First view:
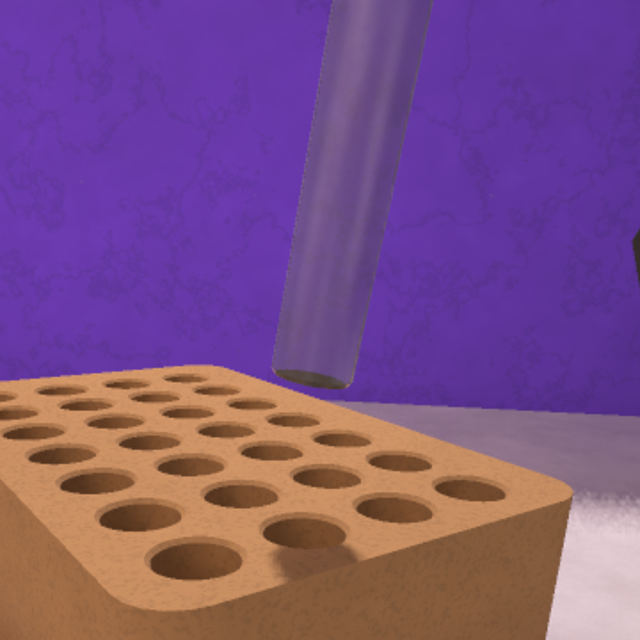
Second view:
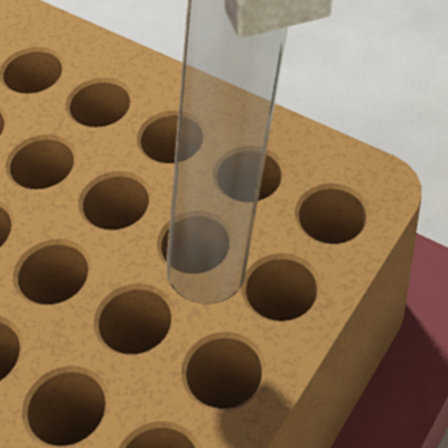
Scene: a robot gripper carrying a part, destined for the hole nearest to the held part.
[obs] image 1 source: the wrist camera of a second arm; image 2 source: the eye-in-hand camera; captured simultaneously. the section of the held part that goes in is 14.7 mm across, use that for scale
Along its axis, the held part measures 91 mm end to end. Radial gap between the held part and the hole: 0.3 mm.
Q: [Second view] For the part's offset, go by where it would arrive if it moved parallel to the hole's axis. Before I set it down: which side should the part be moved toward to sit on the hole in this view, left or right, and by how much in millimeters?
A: Right, 1.3 millimeters
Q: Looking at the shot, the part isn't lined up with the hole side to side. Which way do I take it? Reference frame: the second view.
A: Right
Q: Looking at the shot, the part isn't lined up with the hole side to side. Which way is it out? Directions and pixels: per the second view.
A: Left
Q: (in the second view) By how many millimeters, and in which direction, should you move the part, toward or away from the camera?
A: 6.0 mm toward the camera
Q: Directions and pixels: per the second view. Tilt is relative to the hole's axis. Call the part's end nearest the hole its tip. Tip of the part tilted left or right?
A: Left
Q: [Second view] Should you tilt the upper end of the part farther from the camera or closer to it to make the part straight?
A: closer
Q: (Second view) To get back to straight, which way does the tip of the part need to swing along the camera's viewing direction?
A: Away from the camera
